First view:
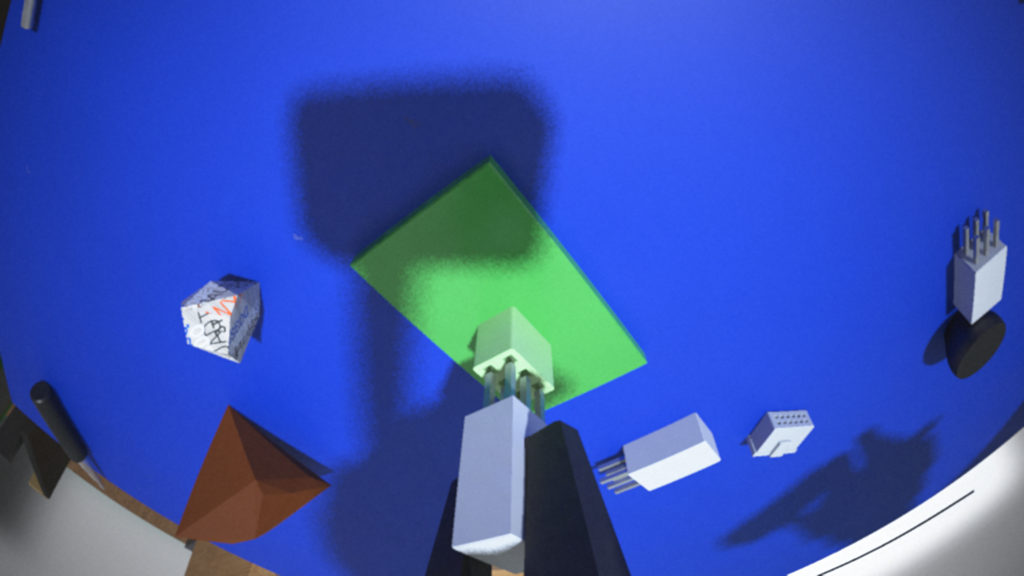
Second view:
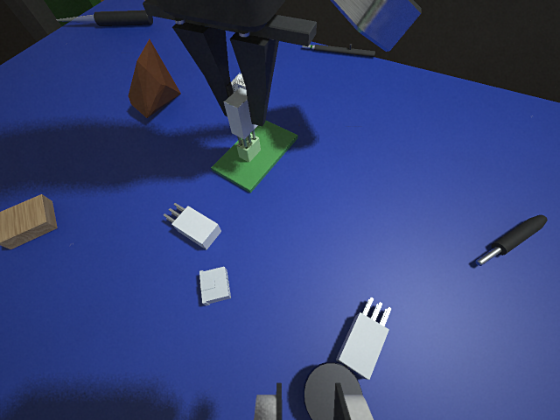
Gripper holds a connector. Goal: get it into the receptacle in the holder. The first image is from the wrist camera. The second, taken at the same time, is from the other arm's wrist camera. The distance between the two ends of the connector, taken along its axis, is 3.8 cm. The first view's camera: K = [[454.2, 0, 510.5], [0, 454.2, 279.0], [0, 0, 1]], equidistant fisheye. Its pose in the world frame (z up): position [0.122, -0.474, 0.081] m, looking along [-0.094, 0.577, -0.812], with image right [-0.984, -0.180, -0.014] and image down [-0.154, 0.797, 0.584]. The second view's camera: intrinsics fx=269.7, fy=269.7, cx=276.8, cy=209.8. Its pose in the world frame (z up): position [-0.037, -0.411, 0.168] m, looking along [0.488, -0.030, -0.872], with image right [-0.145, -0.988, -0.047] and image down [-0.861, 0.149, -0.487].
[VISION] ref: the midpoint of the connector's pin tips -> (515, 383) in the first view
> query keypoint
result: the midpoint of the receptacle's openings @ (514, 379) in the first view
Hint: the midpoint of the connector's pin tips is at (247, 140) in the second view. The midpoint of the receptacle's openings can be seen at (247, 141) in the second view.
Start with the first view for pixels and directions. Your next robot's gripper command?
It's lined up and straight, so push it straight in.
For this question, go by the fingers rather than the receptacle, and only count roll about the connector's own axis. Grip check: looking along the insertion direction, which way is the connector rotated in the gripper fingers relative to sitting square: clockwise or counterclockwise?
Clockwise
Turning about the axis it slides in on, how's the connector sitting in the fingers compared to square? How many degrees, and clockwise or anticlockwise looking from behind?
11 degrees clockwise
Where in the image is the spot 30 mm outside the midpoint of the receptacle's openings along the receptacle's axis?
(512, 509)
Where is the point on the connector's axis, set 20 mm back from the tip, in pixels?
(514, 465)
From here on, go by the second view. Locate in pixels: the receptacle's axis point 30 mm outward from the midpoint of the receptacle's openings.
(241, 108)
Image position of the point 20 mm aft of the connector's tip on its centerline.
(243, 119)
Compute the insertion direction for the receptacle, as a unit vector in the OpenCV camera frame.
[0.05, 0.49, 0.87]
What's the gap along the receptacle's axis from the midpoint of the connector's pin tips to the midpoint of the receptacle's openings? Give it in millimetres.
1.1 mm
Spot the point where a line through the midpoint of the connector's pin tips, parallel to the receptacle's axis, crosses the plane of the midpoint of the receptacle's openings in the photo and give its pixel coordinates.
(247, 141)
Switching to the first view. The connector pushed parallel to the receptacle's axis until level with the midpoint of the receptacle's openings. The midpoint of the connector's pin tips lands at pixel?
(515, 379)
